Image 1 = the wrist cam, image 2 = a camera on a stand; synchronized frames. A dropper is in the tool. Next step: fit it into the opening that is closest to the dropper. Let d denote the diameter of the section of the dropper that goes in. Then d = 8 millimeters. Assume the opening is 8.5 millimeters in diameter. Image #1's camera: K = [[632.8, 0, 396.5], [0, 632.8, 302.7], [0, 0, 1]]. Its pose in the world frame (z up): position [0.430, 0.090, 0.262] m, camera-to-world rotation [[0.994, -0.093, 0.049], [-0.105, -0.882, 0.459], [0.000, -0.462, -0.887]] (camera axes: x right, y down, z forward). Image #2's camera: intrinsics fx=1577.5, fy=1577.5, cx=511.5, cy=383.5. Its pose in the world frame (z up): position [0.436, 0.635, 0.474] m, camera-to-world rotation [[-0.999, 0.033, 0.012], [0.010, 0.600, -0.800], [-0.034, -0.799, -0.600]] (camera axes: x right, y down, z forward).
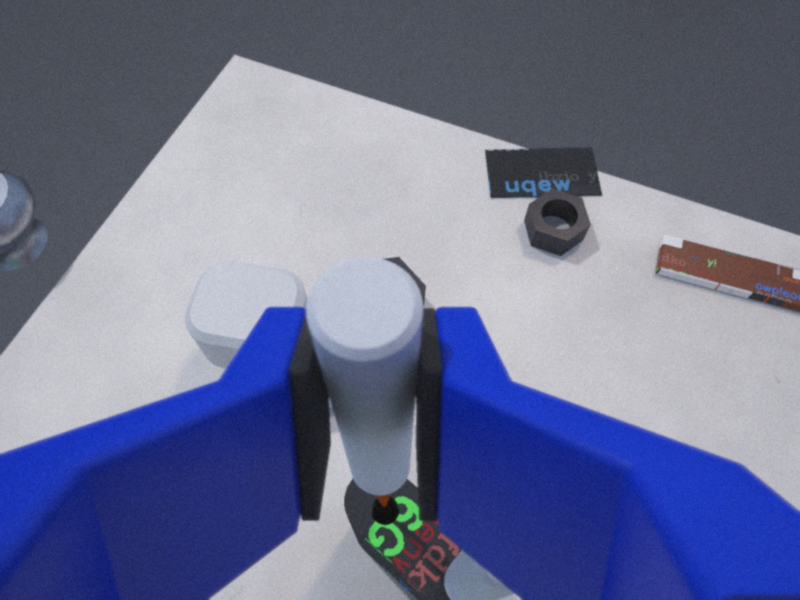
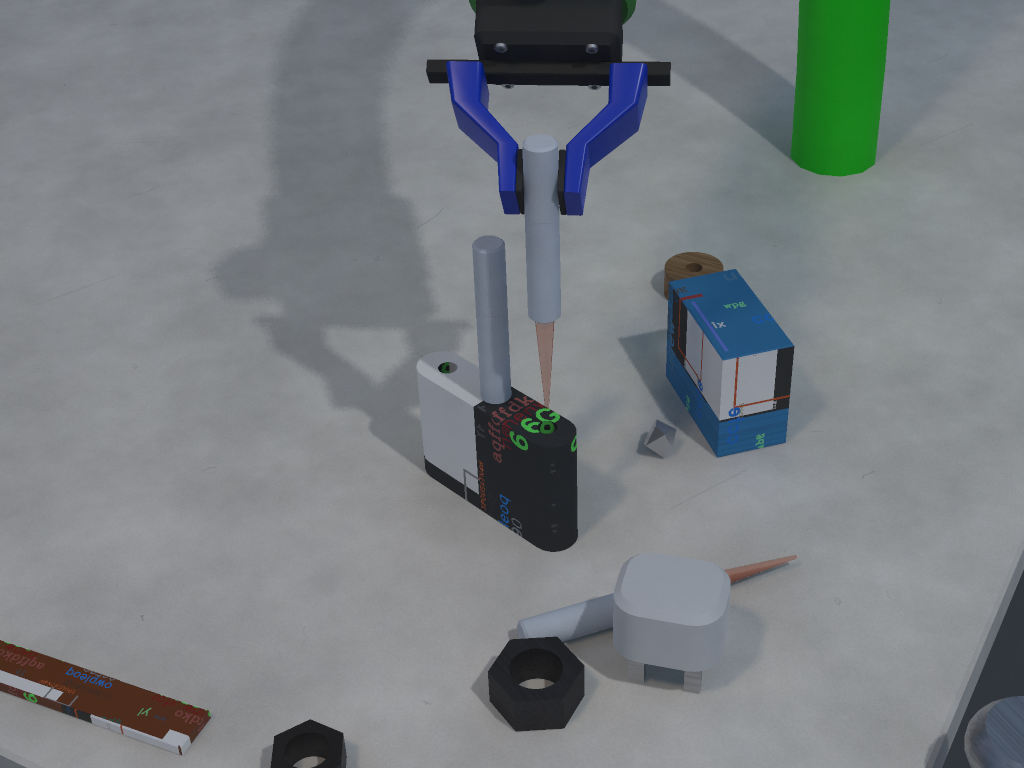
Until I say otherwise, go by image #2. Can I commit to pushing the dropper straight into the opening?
Yes. It's lined up and straight, so push it straight in.
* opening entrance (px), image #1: x=385, y=510
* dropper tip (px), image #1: x=384, y=503
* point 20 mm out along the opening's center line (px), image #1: x=384, y=497
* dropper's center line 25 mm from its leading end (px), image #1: x=382, y=485
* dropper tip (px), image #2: x=547, y=407
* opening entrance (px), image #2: x=547, y=427
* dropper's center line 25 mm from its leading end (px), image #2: x=545, y=358
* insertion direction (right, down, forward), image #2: [0.03, 0.80, 0.60]
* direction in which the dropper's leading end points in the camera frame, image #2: [0.03, 0.80, 0.60]
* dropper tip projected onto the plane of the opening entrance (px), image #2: x=547, y=427
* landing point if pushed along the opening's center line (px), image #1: x=384, y=509
